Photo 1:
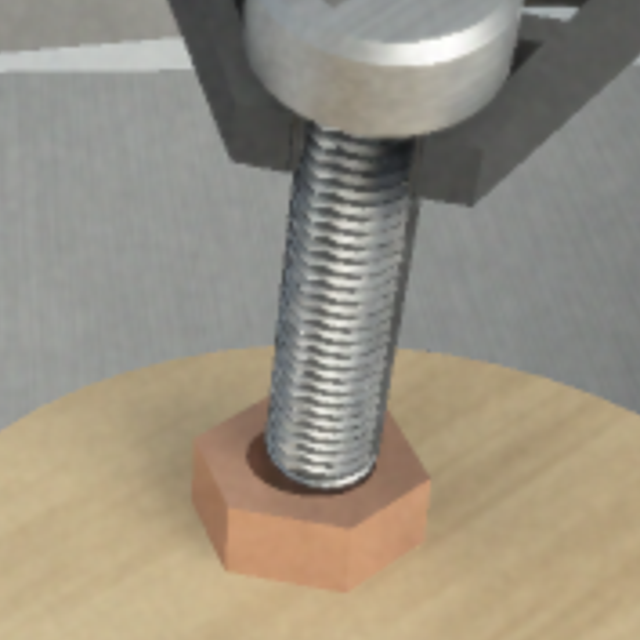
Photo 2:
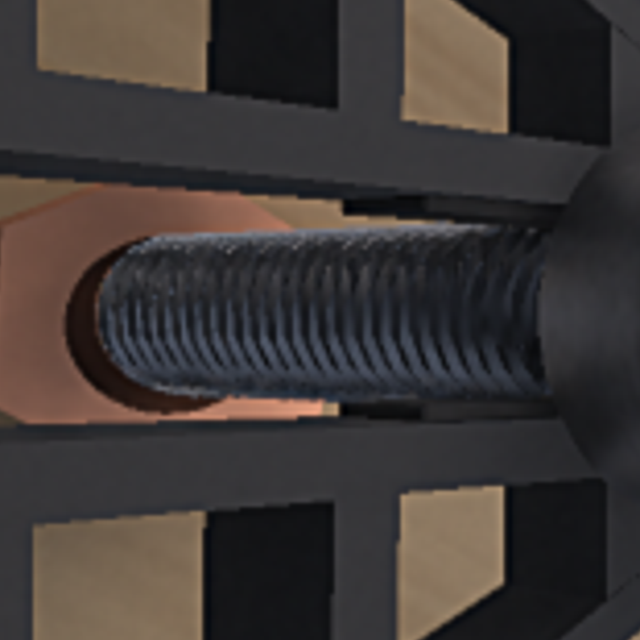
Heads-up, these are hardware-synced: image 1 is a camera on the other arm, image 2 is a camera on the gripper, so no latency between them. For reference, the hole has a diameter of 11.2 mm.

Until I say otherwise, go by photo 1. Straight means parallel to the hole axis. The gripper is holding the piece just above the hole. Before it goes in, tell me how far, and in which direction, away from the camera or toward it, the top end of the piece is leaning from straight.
18 degrees, toward the camera
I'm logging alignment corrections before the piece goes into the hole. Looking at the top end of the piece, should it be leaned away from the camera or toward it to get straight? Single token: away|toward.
away
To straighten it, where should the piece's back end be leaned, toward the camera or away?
It should be leaned away from the camera.
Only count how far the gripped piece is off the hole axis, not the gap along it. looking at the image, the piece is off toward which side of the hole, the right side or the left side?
the right side
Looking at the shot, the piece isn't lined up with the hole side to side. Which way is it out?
Right
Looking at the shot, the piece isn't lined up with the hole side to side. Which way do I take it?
Left
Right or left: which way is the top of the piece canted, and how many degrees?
Right, 2 degrees
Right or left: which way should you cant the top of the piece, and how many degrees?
Left, 2 degrees
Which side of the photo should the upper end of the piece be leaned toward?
The left.
